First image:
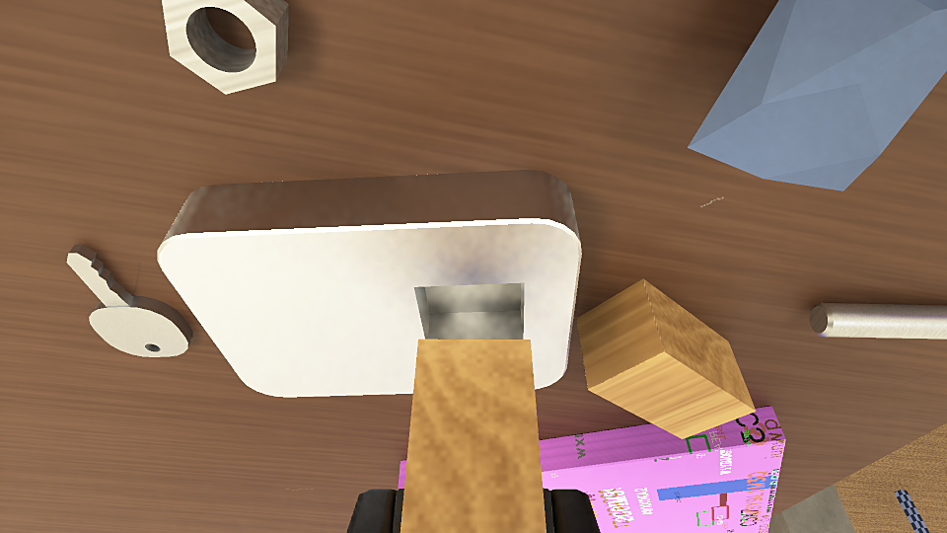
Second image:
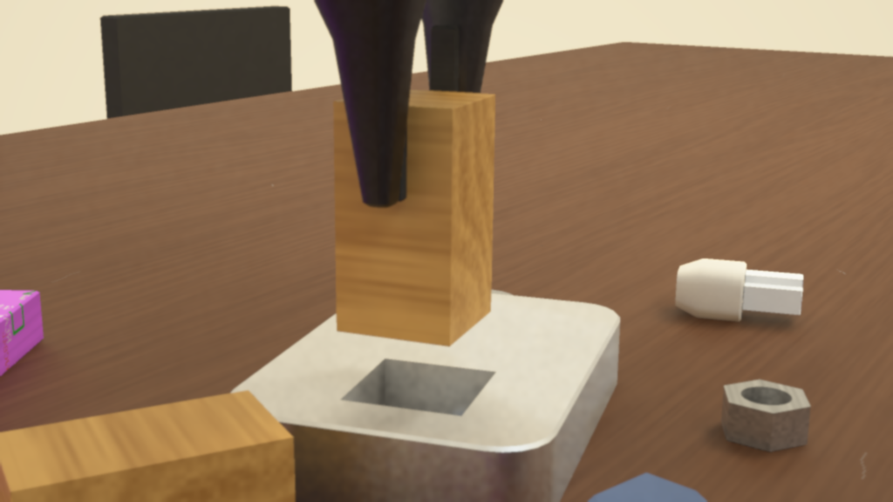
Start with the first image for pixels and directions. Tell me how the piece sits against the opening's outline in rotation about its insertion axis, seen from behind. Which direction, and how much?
Clockwise, 3 degrees
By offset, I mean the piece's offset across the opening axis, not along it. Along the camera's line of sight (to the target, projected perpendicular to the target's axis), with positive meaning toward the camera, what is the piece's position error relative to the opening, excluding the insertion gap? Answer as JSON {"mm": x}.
{"mm": -1}
